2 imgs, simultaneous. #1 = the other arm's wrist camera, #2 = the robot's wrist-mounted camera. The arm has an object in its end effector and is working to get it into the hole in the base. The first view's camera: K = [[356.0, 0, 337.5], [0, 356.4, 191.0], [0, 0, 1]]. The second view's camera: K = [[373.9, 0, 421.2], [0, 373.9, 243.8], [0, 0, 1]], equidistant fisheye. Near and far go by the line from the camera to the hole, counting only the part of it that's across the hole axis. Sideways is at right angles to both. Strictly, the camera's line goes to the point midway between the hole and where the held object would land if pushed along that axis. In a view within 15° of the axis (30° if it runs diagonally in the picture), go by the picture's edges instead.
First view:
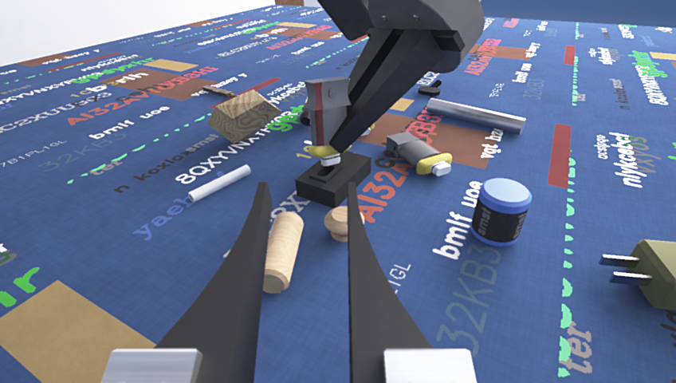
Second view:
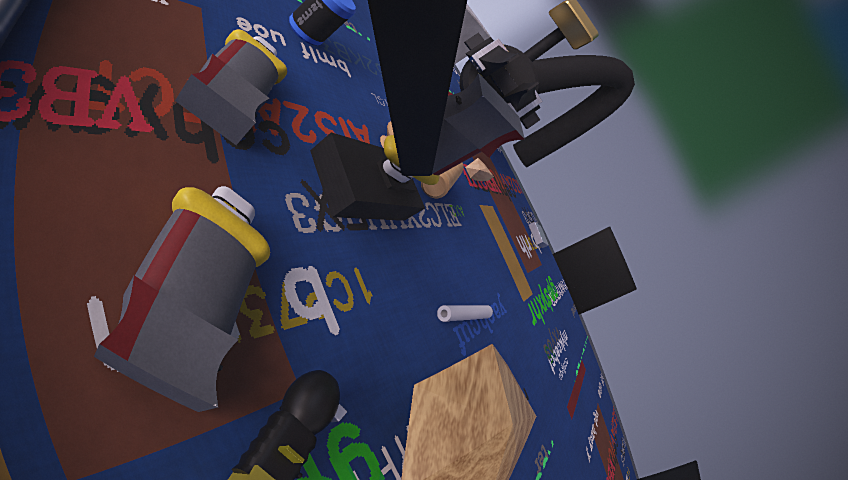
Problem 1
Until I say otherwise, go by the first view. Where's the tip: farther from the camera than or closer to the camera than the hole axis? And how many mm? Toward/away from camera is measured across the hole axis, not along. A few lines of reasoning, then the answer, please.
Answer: The first view: tip at (330,163), hole at (325,170)
The second view: tip at (394,172), hole at (399,175)
Let g be the gap along the axis, d the offset away from the first view's camera, and s the offset to the right in the first view
s ≈ 3.8 mm
In the first view it looks 5.6 mm out along the axis: 0.85 g + 0.52 d = 5.6
In the second view it looks -1.2 mm out along the axis: 0.9 g - 0.42 d - 0.07 s = -1.2
Solving: g = 2.3 mm, d = 7.1 mm
Final answer: 7.1 mm farther
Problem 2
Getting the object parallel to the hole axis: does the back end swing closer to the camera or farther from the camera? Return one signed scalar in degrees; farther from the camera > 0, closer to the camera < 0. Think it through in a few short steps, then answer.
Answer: If it were straight, the object would be seen about 60° from end-on
It's seen about 69° from end-on
Its back end leans 69 - 60 = 9° farther from the camera, so its tip points closer to the camera
Final answer: -9
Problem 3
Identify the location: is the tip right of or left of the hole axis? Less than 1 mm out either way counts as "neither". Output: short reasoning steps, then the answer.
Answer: Tip at (330,163), hole at (325,170)
Gap along the axis ≈ 2.3 mm
Pushed straight in, it lands at (330,165)
Its miss has a component of 5.0 px right
Scale that way ≈ 1.32 px/mm
Offset = 5.0 / 1.32 = 3.8 mm
Final answer: right
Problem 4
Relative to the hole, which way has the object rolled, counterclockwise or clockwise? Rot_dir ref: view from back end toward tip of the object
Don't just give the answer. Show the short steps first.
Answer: Across its tip, its midline runs from (322,165) to (338,161)
Matched to the hole, that would run from (325,166) to (335,160)
So it's rolled about 27° clockwise
Final answer: clockwise
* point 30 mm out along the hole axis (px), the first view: (324,134)
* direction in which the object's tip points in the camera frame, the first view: [0.03, 0.90, 0.43]
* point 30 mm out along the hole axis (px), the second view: (448,143)
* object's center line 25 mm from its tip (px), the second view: (433,147)
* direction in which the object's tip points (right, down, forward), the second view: [-0.73, 0.33, 0.60]
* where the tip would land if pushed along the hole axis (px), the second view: (390,174)
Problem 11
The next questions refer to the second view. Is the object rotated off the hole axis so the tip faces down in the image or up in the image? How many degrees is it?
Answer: 1° up
